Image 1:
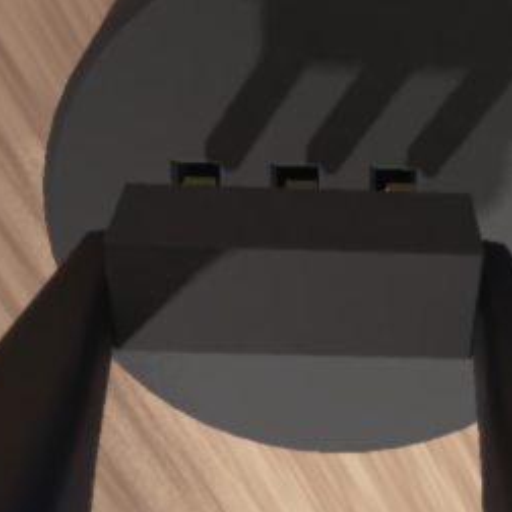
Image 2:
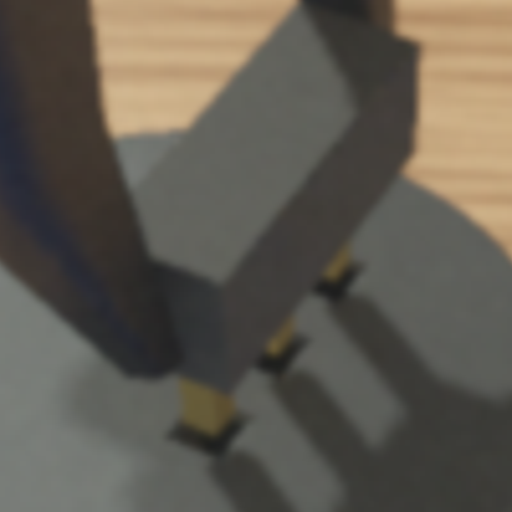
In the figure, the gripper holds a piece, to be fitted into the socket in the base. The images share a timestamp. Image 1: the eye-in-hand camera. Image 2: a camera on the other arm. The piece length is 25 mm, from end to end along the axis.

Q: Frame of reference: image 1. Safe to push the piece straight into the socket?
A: Yes. It's lined up and straight, so push it straight in.
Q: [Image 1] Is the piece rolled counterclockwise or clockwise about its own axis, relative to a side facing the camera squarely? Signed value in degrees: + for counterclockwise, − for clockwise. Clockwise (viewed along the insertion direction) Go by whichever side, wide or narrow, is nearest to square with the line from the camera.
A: 2
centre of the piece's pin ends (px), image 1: [301, 194]
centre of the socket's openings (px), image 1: [297, 187]
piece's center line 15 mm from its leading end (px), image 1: [297, 256]
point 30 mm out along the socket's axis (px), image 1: [288, 322]
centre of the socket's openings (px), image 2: [271, 349]
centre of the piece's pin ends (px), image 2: [270, 336]
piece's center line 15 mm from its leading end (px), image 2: [265, 218]
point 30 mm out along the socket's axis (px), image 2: [262, 100]
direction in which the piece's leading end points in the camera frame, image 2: [-0.02, 0.58, 0.81]
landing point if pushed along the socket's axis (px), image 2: [270, 353]
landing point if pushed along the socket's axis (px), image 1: [301, 186]
